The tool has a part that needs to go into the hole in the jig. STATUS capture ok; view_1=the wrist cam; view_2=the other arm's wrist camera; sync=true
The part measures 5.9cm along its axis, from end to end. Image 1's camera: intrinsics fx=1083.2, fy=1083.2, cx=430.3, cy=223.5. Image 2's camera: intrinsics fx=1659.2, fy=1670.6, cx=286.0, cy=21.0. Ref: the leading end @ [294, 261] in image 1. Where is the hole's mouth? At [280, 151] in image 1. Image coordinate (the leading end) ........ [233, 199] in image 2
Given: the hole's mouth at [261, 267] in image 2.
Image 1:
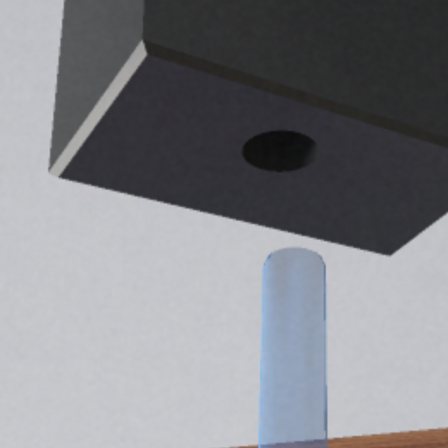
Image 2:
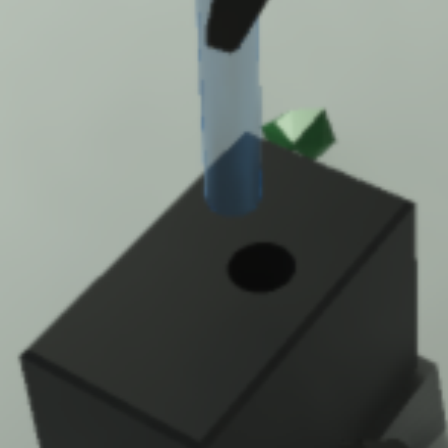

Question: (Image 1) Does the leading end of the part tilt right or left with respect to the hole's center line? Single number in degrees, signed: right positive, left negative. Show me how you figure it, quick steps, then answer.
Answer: Leading end at [294, 261]
20 mm back along its center line: [293, 400]
If it were straight, that would be at [299, 402]
The difference has a component of 5.9 px left
At about 8.03 px/mm, that's 5.9 / 8.03 = 0.7 mm
Its tail end leans asin(0.7 / 20) = 2° that way, so its leading end points right
Answer: 2
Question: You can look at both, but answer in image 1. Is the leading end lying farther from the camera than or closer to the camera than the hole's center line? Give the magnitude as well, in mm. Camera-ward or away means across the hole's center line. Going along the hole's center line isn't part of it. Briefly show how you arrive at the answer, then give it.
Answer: Image 1: leading end at [294, 261], hole at [280, 151]
Image 2: leading end at [233, 199], hole at [261, 267]
Let g be the gap along the axis, d the offset away from image 1's camera, and s the offset to the right in image 1
s ≈ 1.4 mm
In image 1 it looks 14.8 mm out along the axis: 0.84 g + 0.54 d = 14.8
In image 2 it looks -3.3 mm across the axis (right is positive): -0.99 d - 0.16 s = -3.3
Solving: g = 15.6 mm, d = 3.1 mm
Answer: Farther, 3.1 mm
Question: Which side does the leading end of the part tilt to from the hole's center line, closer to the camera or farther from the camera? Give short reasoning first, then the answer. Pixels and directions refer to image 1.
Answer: If it were straight, the part would be seen about 63° from end-on
It's seen about 60° from end-on
Its tail end leans 63 - 60 = 3° closer to the camera, so its leading end points farther from the camera
Answer: Farther
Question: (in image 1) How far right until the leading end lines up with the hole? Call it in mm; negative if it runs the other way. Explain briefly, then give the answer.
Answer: Leading end at [294, 261], hole at [280, 151]
Gap along the axis ≈ 15.6 mm
Pushed straight in, it lands at [291, 163]
Its miss has a component of 10.4 px right
Scale that way ≈ 7.19 px/mm
Offset = 10.4 / 7.19 = 1.4 mm
Answer: -1.4
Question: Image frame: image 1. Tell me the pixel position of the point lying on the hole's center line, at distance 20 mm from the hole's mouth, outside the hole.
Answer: [284, 281]
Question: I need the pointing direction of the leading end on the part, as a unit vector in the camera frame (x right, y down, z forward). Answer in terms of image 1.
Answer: [-0.06, -0.85, 0.52]
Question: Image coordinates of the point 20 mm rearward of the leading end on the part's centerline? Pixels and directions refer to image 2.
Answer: [230, 92]
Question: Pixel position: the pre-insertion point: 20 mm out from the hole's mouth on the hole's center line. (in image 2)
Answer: [253, 171]
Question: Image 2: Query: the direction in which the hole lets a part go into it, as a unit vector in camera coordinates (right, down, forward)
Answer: [0.05, 0.79, 0.61]
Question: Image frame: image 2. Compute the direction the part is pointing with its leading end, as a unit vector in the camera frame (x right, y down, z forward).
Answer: [0.00, 0.81, 0.59]
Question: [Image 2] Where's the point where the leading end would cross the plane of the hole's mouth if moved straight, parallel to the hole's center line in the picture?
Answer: [240, 273]
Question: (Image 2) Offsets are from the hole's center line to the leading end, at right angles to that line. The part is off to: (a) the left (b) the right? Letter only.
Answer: a
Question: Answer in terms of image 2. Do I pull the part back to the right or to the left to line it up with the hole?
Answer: right
